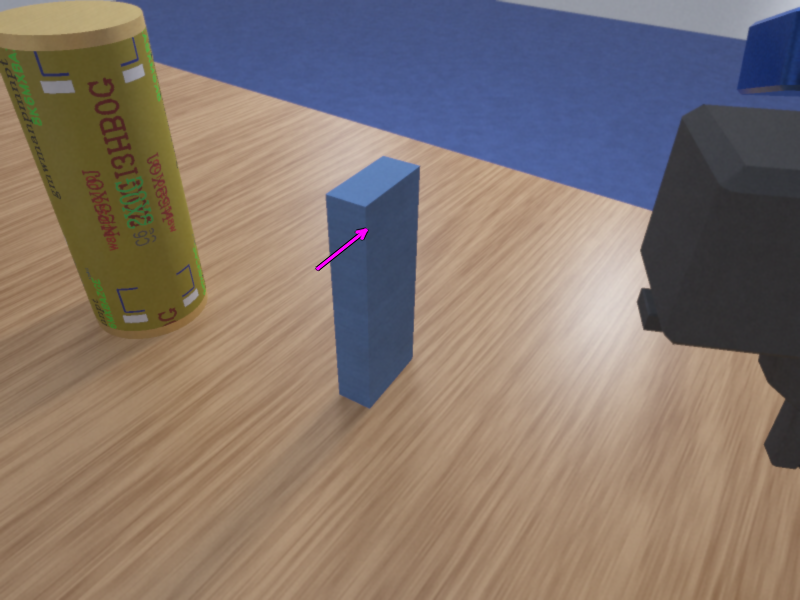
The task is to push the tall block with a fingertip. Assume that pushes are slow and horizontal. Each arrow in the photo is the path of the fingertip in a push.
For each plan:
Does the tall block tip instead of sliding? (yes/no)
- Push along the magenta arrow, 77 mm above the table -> yes
